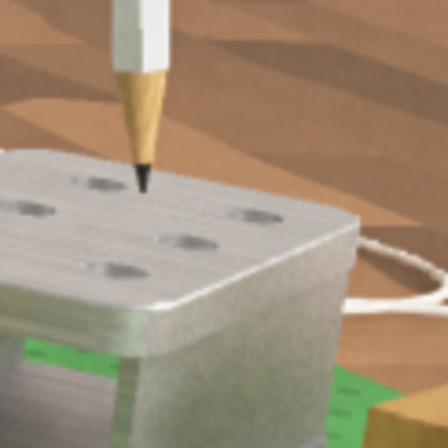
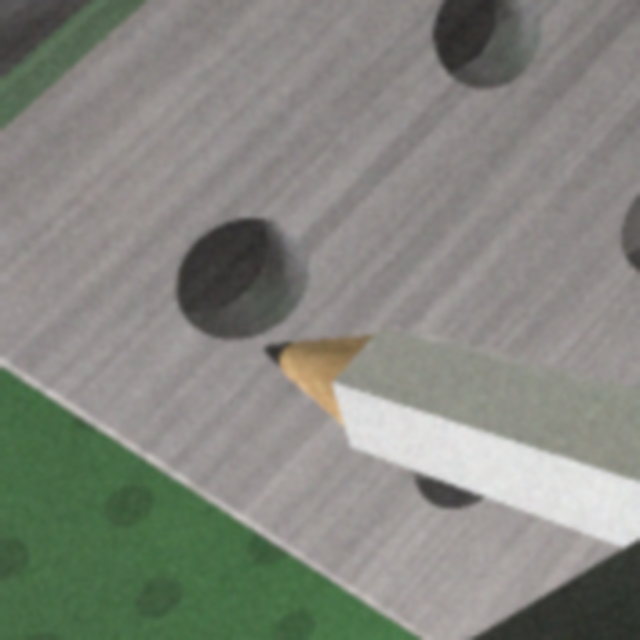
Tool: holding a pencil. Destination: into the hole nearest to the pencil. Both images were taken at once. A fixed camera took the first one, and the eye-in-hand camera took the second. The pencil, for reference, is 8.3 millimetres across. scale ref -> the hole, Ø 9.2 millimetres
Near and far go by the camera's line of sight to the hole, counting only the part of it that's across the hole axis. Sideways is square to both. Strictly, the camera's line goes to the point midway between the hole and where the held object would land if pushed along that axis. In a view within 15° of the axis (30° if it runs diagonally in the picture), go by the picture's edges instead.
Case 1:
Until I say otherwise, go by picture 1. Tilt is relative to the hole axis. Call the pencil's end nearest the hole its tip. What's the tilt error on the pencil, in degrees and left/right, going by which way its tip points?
8.3° right
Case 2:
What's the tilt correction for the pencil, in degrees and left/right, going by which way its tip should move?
8.3° left
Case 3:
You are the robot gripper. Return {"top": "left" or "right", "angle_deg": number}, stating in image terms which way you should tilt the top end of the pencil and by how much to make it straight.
{"top": "right", "angle_deg": 8.3}
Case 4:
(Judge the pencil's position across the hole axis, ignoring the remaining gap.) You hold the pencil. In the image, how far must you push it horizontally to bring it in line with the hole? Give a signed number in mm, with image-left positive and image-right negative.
+2.4 mm
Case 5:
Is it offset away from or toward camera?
Toward
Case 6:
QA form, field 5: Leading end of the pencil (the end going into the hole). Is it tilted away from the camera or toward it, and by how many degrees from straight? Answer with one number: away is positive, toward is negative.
3.8°
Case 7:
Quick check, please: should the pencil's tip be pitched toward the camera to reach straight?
Yes
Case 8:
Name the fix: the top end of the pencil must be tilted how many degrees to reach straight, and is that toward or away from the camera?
3.8 degrees away from the camera
